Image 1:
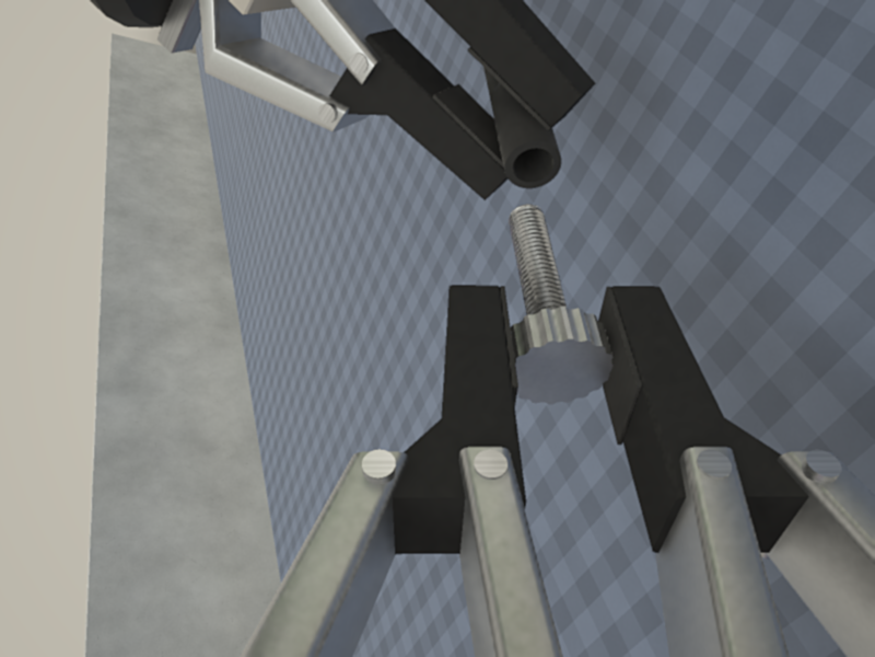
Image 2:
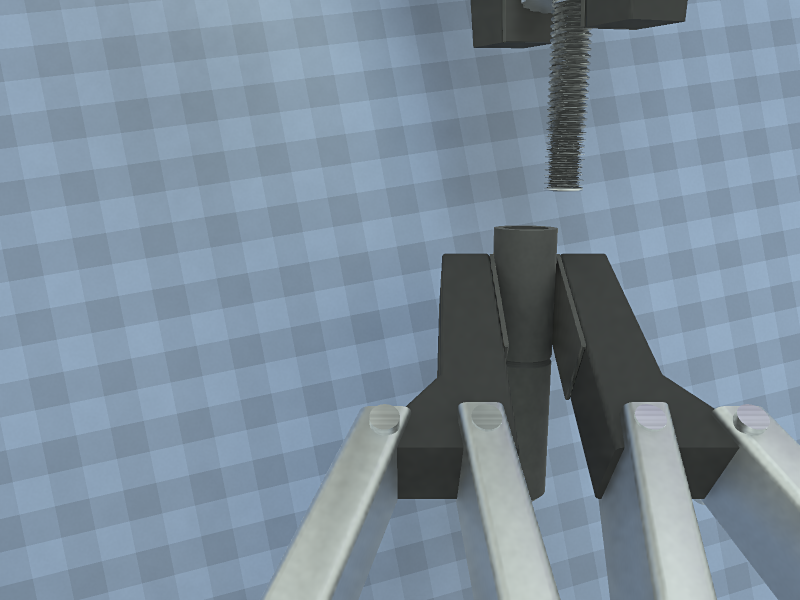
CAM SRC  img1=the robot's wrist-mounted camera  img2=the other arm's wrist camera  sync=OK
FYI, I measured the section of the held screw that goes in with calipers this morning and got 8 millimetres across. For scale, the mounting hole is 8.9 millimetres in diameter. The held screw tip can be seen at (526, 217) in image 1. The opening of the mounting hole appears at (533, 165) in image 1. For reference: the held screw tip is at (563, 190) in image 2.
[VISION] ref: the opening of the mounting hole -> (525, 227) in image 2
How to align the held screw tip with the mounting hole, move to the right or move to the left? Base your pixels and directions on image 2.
Left

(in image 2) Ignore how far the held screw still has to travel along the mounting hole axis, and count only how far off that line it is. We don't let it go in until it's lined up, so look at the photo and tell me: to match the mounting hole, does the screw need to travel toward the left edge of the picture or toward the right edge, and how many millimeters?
Toward the left edge, 7 mm

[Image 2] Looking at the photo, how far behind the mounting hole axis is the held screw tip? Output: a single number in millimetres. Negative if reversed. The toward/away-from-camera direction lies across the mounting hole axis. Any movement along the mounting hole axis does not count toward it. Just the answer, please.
+5

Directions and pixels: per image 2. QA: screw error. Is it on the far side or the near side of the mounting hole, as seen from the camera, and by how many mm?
Far side, 5 mm
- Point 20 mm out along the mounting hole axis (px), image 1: (548, 226)
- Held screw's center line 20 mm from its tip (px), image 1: (540, 282)
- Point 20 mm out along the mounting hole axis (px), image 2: (529, 122)
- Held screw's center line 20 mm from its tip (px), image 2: (568, 86)
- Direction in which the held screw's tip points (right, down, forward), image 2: [0.00, 0.98, 0.20]
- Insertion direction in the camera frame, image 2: [0.00, 0.98, 0.19]
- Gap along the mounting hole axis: 7 mm
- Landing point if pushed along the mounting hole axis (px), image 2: (561, 226)
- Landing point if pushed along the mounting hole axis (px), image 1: (521, 197)

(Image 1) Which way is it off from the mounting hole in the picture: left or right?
Left
